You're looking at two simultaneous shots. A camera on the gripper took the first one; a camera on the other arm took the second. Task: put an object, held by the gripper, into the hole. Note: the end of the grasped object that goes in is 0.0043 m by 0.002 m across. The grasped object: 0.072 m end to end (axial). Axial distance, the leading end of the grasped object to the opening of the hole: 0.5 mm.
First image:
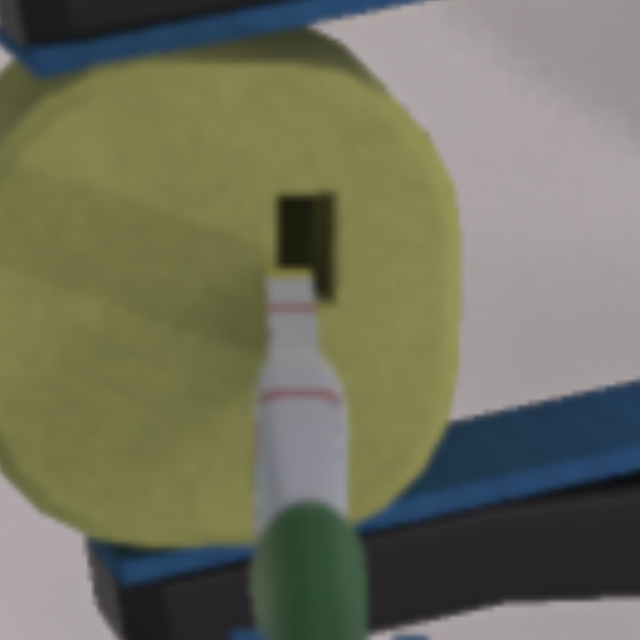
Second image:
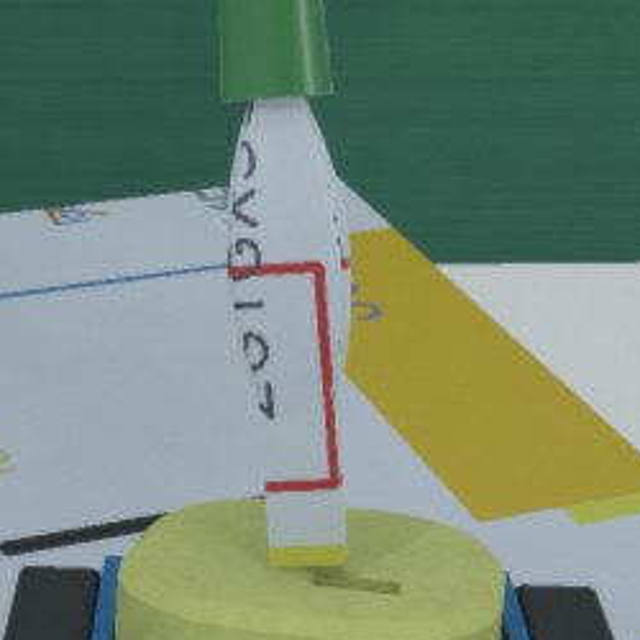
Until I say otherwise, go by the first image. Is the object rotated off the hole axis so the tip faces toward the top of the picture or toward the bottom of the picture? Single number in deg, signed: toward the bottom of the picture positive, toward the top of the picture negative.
-8

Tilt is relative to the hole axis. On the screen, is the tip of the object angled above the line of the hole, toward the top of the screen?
Yes

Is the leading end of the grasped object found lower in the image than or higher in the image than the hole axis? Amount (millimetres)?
2.8 mm lower

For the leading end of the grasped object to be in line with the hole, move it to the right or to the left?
right
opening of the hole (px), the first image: (304, 249)
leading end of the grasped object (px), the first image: (288, 313)
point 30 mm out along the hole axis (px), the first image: (411, 426)
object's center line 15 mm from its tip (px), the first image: (298, 451)
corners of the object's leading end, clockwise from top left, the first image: (266, 268), (311, 268), (310, 357), (265, 357)
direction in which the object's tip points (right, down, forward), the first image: [0.04, -0.31, 0.95]
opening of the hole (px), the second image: (356, 581)
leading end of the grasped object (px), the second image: (309, 562)
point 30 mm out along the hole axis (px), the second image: (395, 50)
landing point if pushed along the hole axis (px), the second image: (309, 571)
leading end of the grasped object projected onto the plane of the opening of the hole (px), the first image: (287, 310)
